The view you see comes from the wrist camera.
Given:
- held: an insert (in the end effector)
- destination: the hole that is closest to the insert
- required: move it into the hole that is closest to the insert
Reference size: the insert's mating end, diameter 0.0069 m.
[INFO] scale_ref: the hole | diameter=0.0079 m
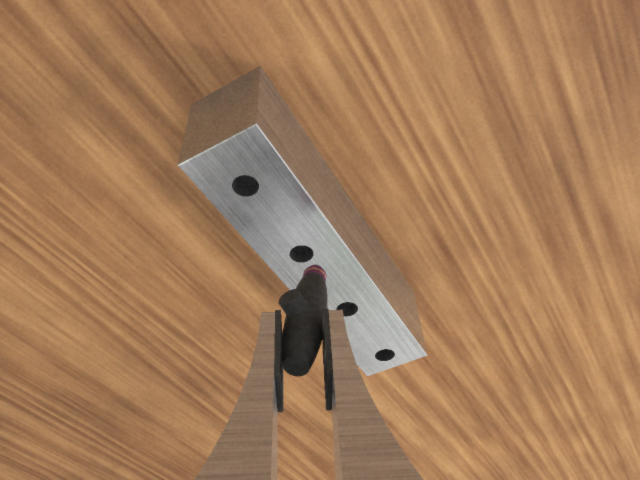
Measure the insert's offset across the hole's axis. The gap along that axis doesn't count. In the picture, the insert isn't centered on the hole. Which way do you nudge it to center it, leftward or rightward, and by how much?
Leftward, 4.2 mm

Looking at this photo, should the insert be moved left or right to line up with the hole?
It should be moved left.

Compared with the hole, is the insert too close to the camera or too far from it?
Too close

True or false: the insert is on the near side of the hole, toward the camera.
True

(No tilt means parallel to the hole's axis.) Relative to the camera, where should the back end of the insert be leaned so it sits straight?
Away from the camera

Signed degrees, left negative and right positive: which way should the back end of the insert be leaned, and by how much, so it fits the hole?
+9°

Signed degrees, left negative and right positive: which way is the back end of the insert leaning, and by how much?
-9°
